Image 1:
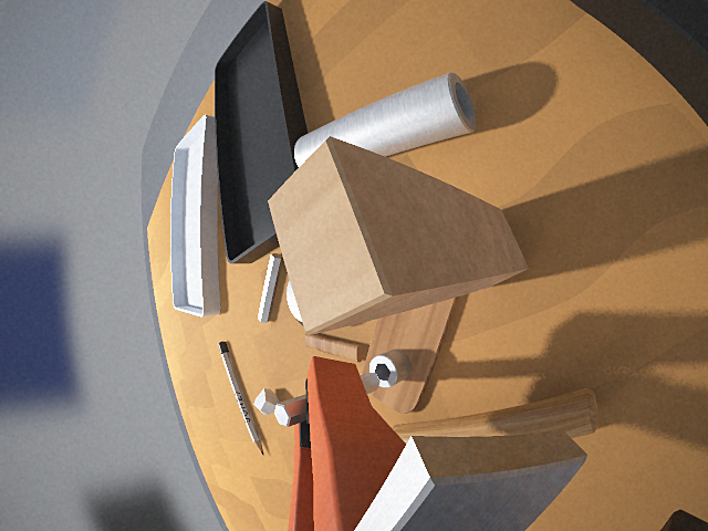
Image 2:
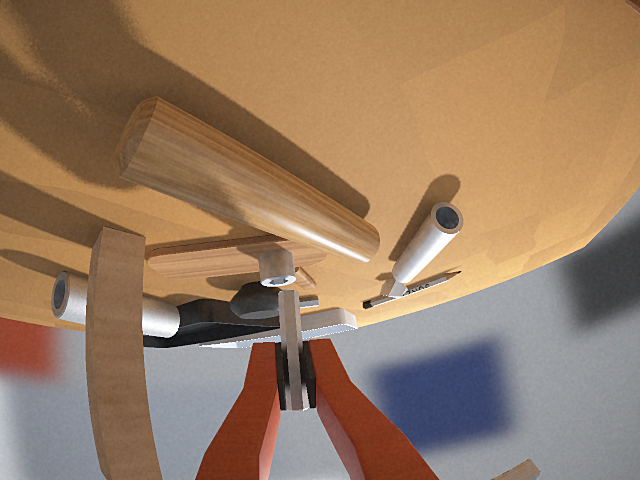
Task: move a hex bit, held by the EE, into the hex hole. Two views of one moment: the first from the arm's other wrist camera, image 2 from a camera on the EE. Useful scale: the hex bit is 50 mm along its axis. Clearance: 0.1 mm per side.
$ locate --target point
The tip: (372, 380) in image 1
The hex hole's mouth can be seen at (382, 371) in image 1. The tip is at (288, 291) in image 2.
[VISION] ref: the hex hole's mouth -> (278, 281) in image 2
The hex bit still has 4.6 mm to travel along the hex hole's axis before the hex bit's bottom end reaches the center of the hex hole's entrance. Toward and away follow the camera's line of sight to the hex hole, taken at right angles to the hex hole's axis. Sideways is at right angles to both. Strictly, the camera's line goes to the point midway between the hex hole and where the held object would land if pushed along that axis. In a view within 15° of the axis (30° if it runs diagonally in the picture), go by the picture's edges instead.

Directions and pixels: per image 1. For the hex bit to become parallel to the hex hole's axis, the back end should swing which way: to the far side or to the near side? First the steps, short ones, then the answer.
Tip at (372, 380)
30 mm back along its center line: (324, 400)
If it were straight, that would be at (321, 403)
The difference has a component of 3.5 px to the near side
At about 1.63 px/mm, that's 3.5 / 1.63 = 2.1 mm
Its back end leans asin(2.1 / 30) = 4° that way, so its tip points to the far side
=> far side
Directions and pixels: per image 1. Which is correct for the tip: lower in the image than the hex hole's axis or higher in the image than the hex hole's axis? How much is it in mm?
lower, 1.8 mm
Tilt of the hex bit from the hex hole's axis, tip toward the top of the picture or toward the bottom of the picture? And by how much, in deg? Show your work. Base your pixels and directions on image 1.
Tip at (372, 380)
30 mm back along its center line: (324, 400)
If it were straight, that would be at (321, 403)
The difference has a component of 2.4 px toward the top of the picture
At about 2.69 px/mm, that's 2.4 / 2.69 = 0.9 mm
Its back end leans asin(0.9 / 30) = 2° that way, so its tip points toward the bottom of the picture
=> down, 2 degrees
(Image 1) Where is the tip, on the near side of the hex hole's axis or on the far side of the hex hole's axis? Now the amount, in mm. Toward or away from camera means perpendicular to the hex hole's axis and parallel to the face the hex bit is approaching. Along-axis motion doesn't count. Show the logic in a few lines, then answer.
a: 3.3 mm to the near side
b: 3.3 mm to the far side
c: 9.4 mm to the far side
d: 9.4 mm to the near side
Image 1: tip at (372, 380), hex hole at (382, 371)
Image 2: tip at (288, 291), hex hole at (278, 281)
Let g be the gap along the axis, d the offset away from image 1's camera, and s the offset downward in image 1
s ≈ 1.8 mm
In image 1 it looks 5.5 mm out along the axis: 0.66 g + 0.75 d - 0.01 s = 5.5
In image 2 it looks 4.6 mm out along the axis: 0.96 g + 0.17 d - 0.22 s = 4.6
Solving: g = 4.6 mm, d = 3.3 mm
=> b
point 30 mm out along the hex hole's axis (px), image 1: (333, 393)
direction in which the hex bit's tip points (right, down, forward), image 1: [0.63, 0.04, 0.77]
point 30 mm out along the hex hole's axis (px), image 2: (288, 351)
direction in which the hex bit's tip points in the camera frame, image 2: [-0.09, -0.90, 0.42]
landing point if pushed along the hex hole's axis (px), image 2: (286, 281)
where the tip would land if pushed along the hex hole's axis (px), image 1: (379, 377)
